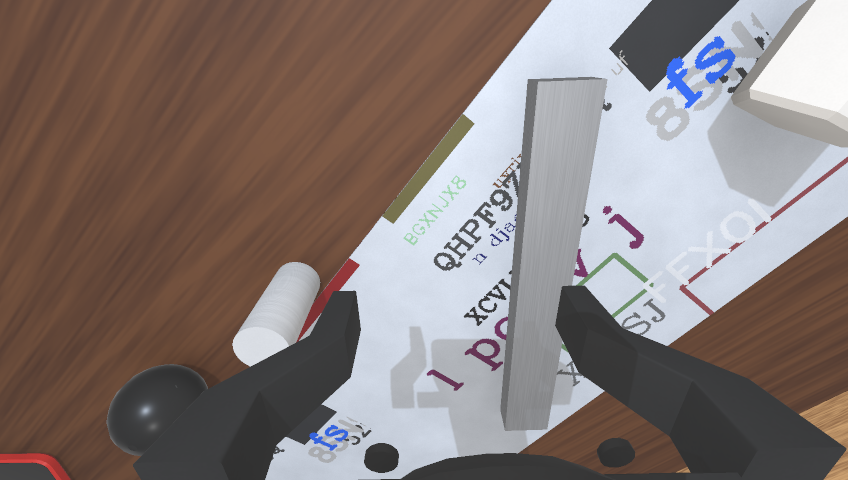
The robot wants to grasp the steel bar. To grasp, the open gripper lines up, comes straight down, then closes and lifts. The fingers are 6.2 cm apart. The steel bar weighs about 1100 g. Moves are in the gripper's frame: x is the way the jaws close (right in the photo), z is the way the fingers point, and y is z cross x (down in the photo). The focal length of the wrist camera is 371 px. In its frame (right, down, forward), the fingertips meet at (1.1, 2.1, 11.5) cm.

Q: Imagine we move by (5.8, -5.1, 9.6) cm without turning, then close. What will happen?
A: It swings in the fingers, since they grip too far from its center of mass.

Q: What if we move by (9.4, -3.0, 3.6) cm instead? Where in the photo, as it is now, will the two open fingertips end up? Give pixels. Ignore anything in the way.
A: (624, 176) and (796, 172)

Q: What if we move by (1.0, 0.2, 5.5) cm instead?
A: (399, 237) and (538, 234)

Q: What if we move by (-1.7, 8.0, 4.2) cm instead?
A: (354, 386) and (475, 384)

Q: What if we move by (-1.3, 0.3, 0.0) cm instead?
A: (318, 319) and (515, 315)

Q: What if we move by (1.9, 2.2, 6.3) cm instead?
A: (422, 267) and (549, 264)

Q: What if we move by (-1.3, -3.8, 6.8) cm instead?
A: (342, 141) and (487, 137)

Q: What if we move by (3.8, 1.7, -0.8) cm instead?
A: (482, 367) and (681, 363)
